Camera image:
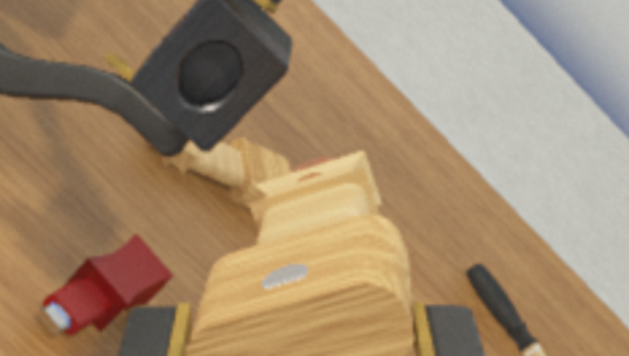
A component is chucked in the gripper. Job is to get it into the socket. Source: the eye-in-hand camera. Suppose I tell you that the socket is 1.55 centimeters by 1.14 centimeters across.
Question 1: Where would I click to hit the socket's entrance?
(208, 76)
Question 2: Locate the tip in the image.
(319, 181)
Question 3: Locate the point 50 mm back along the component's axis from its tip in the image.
(306, 283)
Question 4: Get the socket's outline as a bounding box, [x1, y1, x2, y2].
[177, 43, 240, 108]
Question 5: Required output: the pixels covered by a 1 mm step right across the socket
4.8
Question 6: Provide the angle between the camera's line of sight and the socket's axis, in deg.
16°
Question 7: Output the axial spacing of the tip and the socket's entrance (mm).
0.4 mm
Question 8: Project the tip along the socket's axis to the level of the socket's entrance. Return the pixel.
(319, 181)
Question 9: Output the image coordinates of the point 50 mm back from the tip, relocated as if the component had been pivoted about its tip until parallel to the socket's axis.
(314, 278)
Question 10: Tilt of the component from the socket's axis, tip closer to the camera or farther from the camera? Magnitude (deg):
closer, 1°
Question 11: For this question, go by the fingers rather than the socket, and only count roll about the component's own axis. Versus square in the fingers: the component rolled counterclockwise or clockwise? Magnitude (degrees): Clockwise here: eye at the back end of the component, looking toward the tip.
counterclockwise, 19°
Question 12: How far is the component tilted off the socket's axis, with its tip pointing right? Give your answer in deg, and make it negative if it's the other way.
+1
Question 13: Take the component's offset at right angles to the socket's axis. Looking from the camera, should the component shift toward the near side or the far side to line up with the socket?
Near side
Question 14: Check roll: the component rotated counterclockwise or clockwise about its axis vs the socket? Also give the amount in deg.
clockwise, 26°
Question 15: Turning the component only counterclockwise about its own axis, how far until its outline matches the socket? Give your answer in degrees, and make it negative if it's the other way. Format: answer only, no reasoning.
+26
